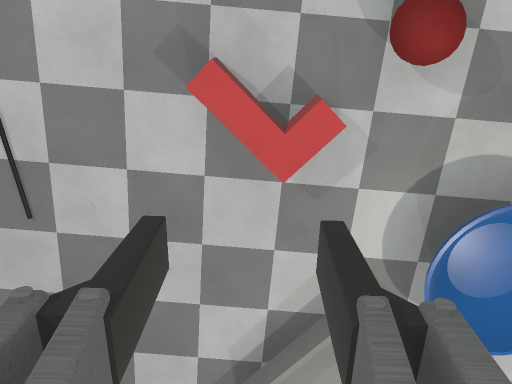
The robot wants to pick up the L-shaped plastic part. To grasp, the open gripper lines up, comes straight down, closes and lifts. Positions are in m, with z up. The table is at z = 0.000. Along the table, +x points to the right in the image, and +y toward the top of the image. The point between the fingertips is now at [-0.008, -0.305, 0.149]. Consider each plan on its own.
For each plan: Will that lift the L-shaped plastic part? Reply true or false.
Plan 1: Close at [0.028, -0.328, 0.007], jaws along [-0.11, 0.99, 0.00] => false
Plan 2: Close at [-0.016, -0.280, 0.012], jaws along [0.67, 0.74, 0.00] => true
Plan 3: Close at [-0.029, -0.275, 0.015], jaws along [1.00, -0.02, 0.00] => false
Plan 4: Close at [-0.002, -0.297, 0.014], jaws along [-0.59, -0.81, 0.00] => true
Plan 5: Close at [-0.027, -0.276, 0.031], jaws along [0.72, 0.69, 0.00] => false
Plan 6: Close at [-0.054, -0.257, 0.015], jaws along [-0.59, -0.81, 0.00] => false
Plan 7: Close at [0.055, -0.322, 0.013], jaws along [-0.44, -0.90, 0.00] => false
